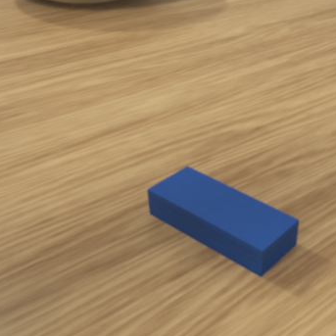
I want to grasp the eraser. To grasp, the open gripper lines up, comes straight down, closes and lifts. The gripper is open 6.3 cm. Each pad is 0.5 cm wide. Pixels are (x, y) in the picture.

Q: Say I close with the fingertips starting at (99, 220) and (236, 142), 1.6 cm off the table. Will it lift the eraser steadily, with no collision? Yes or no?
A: No
